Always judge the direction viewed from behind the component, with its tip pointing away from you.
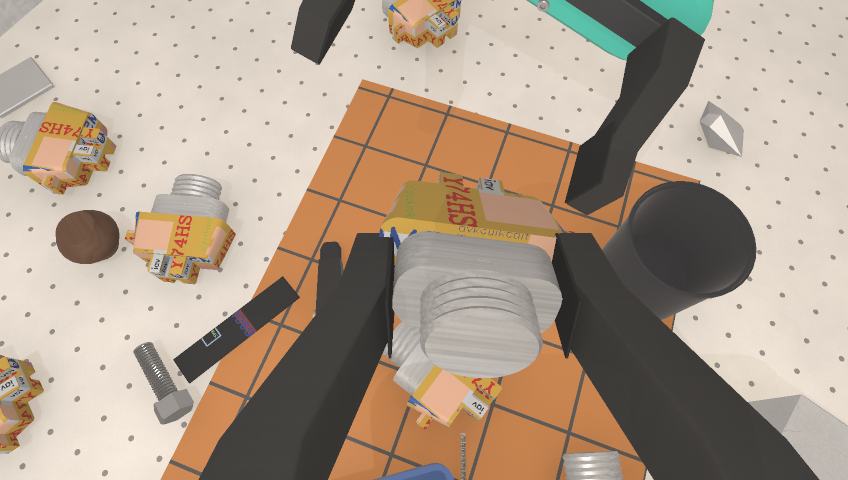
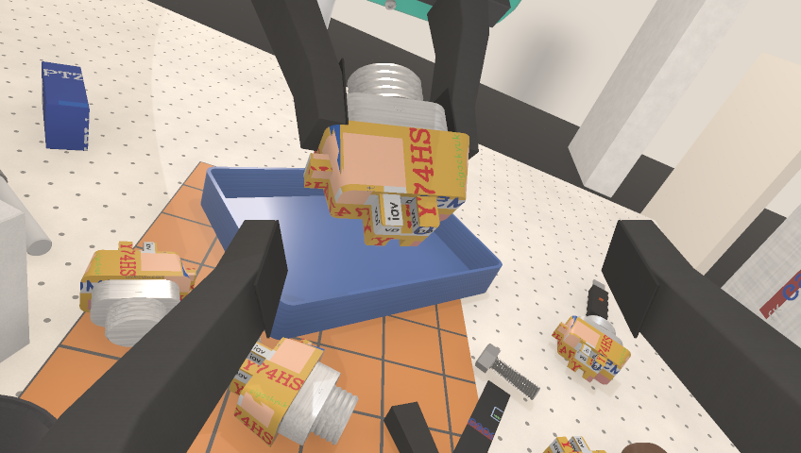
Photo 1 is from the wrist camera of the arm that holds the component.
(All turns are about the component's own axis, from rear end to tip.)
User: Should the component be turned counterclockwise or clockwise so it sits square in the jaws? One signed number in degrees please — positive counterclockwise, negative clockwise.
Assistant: 8.9
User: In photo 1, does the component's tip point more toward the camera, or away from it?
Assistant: Away
